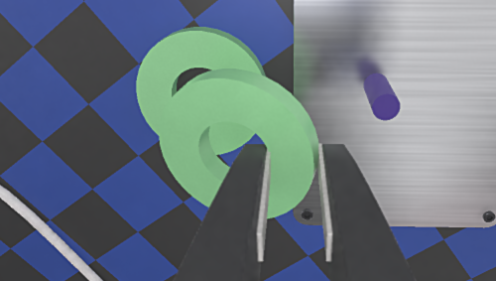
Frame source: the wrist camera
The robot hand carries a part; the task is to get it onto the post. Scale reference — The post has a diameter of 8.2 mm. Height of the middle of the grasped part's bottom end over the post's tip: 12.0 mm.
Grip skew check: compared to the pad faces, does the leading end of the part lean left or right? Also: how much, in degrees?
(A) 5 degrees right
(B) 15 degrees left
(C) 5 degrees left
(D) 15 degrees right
D

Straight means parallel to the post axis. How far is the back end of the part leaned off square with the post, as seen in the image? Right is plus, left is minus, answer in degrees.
-15°

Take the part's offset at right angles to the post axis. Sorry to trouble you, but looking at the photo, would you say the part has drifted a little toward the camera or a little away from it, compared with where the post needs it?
away

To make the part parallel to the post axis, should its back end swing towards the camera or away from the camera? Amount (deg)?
5 degrees towards

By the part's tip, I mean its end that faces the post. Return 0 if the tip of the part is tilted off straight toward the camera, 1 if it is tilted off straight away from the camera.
0

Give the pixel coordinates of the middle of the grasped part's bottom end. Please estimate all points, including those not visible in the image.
[242, 142]

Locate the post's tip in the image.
[386, 107]

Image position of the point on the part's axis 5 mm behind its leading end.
[236, 152]

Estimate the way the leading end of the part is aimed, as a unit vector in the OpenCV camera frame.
[0.26, -0.53, 0.81]

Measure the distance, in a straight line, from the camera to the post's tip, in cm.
13.6 cm

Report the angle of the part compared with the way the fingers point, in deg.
16

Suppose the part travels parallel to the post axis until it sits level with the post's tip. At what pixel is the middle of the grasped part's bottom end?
[247, 125]

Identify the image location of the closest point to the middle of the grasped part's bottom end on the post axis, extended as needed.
[393, 123]
